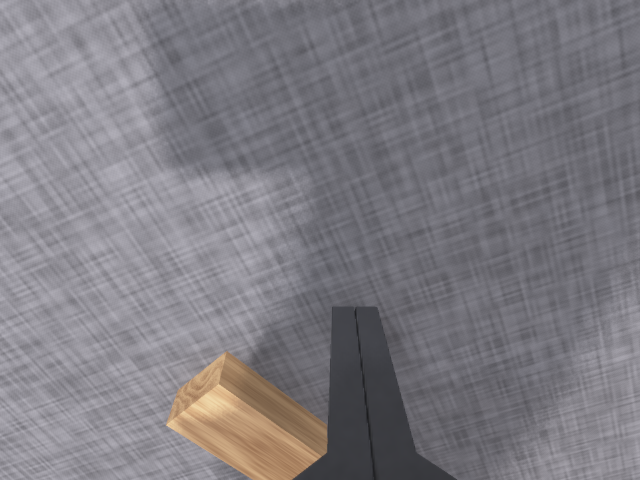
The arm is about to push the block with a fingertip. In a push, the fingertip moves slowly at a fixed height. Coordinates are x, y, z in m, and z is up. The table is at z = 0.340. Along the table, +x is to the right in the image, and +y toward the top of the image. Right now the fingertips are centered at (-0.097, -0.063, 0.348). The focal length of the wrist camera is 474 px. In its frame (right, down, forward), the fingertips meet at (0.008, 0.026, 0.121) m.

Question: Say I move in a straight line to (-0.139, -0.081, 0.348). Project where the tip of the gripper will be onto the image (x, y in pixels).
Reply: (196, 393)

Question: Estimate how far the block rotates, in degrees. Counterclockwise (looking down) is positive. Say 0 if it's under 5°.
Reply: 45

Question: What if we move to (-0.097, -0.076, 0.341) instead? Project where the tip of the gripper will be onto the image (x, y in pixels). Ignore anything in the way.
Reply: (349, 359)
